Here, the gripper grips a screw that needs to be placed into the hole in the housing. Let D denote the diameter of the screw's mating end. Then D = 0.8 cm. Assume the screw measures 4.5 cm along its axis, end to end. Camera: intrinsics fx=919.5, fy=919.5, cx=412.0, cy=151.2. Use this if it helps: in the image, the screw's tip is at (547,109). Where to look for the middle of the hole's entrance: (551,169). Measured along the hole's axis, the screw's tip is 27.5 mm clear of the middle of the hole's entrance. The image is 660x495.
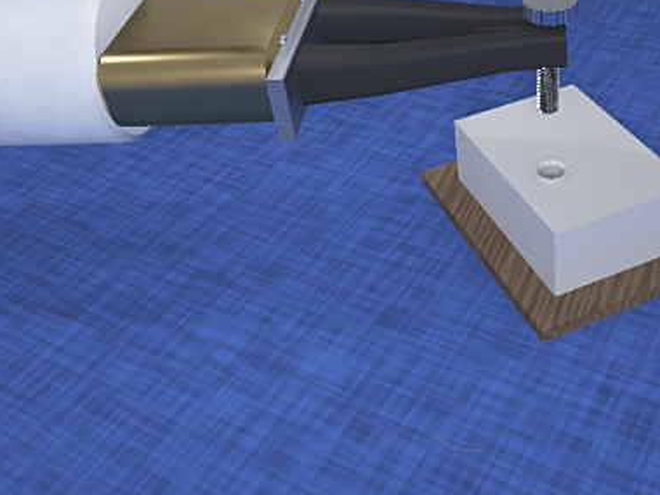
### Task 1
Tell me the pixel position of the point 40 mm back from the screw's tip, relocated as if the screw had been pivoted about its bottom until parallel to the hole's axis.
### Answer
(546,11)
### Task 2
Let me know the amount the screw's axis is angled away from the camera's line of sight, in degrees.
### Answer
57°
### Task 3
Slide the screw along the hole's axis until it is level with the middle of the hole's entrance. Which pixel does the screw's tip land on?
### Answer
(548,169)
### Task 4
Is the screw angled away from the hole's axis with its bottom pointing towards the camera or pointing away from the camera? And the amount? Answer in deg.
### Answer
0°
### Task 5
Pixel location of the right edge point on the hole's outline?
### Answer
(563,169)
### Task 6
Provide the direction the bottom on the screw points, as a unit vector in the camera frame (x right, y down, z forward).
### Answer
[0.07, 0.81, 0.58]
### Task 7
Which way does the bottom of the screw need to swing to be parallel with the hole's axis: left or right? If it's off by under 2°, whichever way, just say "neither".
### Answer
neither
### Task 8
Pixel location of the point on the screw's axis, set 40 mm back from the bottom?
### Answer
(549,11)
